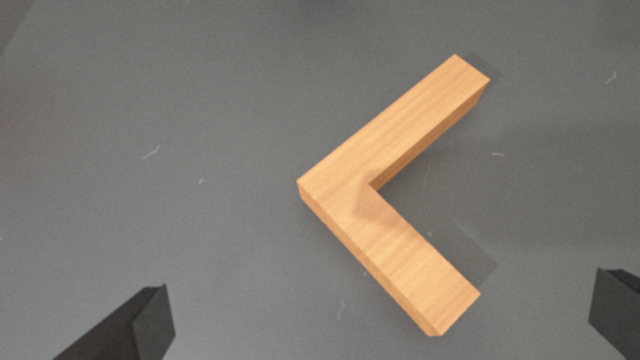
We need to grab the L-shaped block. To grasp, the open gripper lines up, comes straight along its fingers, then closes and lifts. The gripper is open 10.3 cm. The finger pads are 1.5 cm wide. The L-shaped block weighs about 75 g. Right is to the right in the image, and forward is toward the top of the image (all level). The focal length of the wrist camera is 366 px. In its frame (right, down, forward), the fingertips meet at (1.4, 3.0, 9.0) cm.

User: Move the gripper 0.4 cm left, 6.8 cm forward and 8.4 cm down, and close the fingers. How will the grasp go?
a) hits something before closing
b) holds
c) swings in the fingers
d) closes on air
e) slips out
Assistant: b

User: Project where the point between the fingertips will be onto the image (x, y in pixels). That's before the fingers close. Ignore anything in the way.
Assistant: (346, 183)
